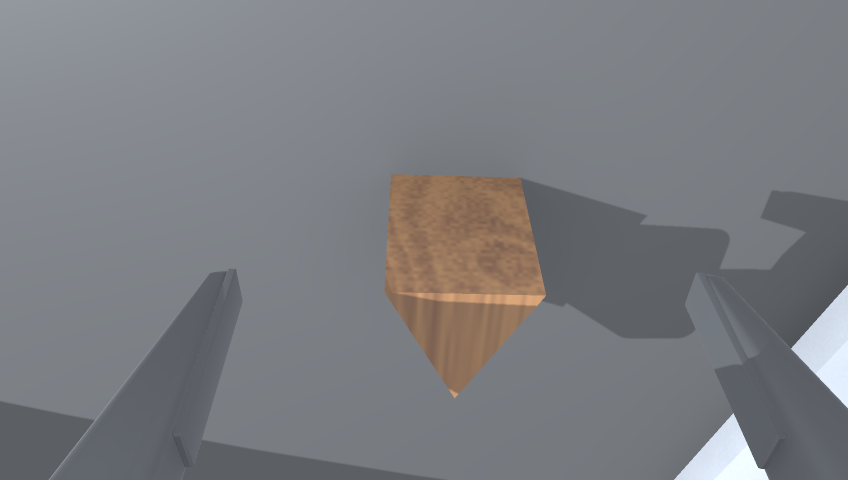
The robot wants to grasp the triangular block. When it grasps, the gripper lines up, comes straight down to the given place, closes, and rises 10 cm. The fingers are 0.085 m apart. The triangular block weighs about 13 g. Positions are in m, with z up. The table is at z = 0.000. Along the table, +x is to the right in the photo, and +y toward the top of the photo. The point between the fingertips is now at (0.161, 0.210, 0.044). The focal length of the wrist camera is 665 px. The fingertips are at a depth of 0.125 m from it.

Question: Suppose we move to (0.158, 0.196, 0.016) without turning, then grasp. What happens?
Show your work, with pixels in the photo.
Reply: Open fingertips: (260, 247) and (622, 250)
Their height above the table: 0.016 m
Way in: clear.
The fingers overlap it by 0.026 m from their tips.
Width at the pads: 0.025 m
Once gripped, the pads press on it about 25° from head-on.
Weight: about 13 g
Center of mass: (456, 265), 0.001 m horizontally from the middle of where it's gripped
The pads can hold that.
Answer: It's held firmly, and lifts cleanly.

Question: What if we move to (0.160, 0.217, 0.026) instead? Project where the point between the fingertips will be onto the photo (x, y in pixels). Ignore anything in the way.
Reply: (455, 202)

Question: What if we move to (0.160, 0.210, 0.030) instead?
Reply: (457, 239)
